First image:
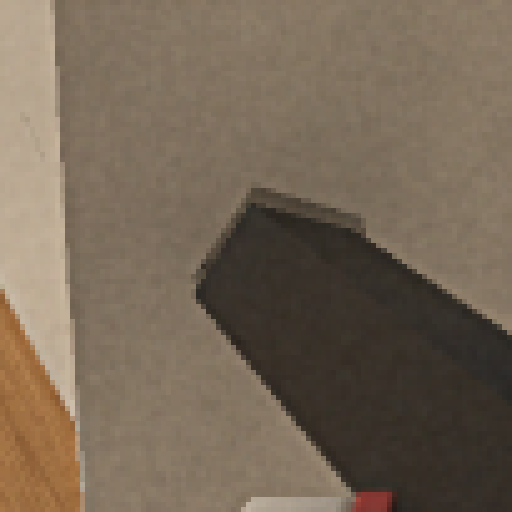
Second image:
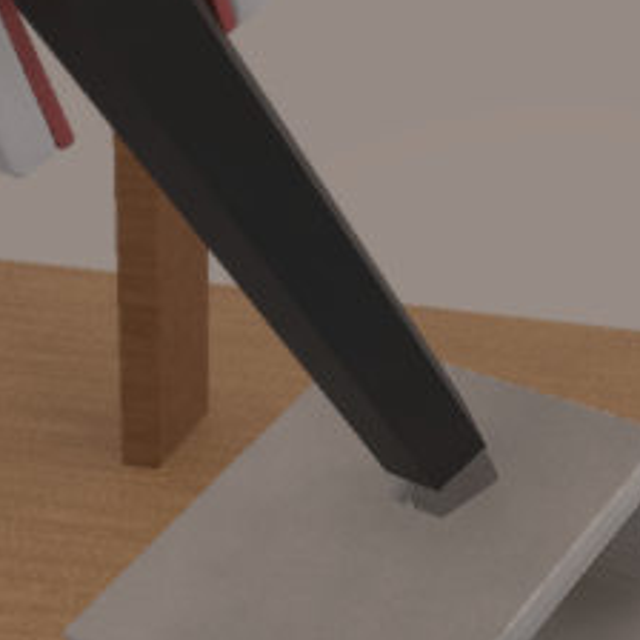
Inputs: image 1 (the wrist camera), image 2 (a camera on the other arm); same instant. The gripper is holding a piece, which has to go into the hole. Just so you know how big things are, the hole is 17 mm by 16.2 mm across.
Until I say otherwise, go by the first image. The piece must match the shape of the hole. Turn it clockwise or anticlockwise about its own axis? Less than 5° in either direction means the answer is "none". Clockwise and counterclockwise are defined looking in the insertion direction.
none
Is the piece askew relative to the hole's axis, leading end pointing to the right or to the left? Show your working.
Leading end at (281, 287)
50 mm back along its center line: (424, 419)
If it were straight, that would be at (217, 472)
The difference has a component of 207.1 px to the right
At about 15.41 px/mm, that's 207.1 / 15.41 = 13.4 mm
Its rear end leans asin(13.4 / 50) = 16° that way, so its leading end points to the left
=> Left
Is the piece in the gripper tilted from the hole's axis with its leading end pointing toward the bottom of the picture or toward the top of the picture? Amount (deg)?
3° down
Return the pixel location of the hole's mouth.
(287, 276)
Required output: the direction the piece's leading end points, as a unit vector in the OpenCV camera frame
[-0.34, -0.23, 0.91]
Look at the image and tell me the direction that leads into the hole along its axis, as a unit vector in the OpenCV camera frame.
[-0.07, -0.30, 0.95]
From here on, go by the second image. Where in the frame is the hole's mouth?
(443, 475)
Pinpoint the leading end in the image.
(434, 444)
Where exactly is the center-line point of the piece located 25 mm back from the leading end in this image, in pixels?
(362, 343)
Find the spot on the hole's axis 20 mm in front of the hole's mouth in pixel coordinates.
(405, 370)
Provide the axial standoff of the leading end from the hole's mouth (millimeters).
6.3
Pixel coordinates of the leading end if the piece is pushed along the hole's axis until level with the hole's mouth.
(446, 476)
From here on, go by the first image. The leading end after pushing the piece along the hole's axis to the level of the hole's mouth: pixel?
(287, 270)
